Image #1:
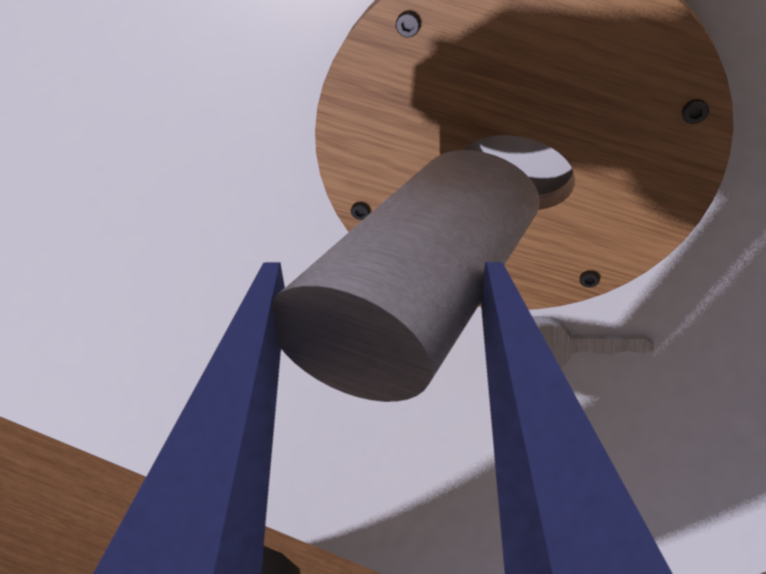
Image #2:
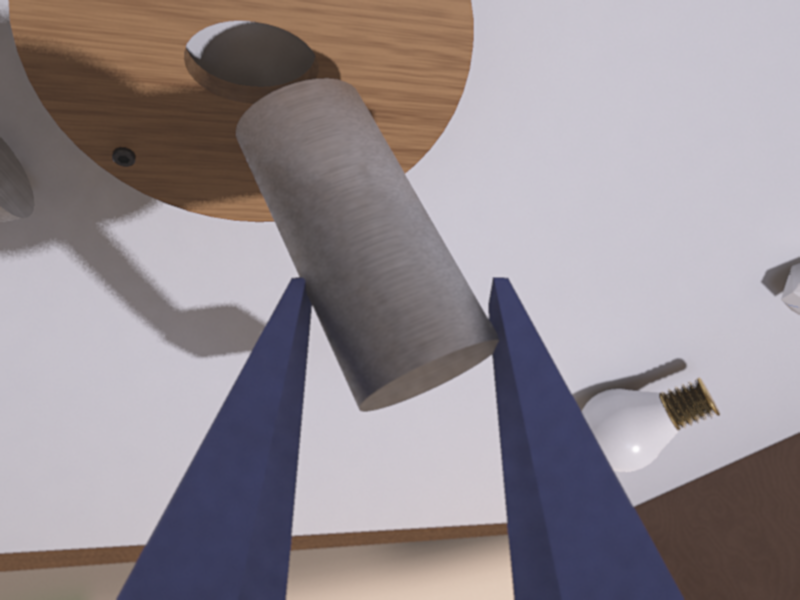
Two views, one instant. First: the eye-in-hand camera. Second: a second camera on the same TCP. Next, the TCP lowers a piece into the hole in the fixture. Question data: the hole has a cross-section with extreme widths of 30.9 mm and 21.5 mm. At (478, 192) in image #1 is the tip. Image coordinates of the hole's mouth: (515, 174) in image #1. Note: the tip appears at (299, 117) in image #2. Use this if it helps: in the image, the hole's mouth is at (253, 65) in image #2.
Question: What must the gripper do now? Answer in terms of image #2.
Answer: Swing the piece's back end 16° left and 9° to the near side, pivoting on its tip. Roll it 12° clockwise, as seen from its back end. Move the piece 9.3 mm left and 3.1 mm to the near side. Then slide it straight in.
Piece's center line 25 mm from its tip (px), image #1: (440, 235)
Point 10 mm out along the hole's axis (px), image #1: (514, 196)
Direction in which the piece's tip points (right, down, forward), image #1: [0.43, -0.47, 0.77]
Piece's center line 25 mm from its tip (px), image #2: (342, 201)
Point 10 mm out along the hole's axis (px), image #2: (255, 91)
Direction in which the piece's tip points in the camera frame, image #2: [-0.43, -0.83, 0.36]
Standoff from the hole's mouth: 15.9 mm
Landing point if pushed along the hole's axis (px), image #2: (294, 75)
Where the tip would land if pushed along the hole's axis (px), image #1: (482, 158)

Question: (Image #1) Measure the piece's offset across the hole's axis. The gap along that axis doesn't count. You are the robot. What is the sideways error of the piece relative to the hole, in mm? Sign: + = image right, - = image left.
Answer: -8.8 mm
